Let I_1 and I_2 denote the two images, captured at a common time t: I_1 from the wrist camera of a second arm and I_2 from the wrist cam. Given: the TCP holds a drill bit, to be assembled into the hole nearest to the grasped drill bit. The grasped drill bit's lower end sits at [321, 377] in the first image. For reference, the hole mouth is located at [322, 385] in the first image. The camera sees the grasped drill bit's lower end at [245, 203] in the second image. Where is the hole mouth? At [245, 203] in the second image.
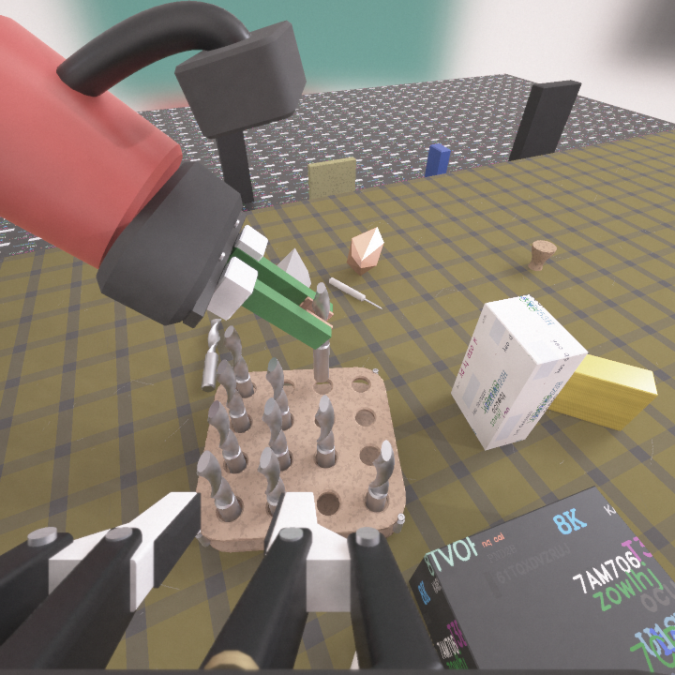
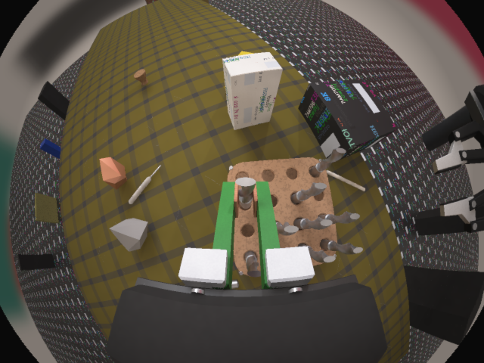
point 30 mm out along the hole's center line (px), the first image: [321, 359]
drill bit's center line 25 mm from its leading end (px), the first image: [321, 354]
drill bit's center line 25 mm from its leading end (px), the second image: [245, 199]
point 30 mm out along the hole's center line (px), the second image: [245, 199]
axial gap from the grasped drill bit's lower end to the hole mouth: 10.4 mm
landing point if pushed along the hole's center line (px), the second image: [245, 204]
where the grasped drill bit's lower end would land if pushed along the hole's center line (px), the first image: [321, 386]

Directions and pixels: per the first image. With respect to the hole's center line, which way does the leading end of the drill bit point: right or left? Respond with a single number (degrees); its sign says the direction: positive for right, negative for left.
-1

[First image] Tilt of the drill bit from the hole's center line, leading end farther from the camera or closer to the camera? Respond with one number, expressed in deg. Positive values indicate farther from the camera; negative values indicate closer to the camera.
-1

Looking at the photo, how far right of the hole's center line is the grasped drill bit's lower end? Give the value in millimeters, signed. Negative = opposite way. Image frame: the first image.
-0.7
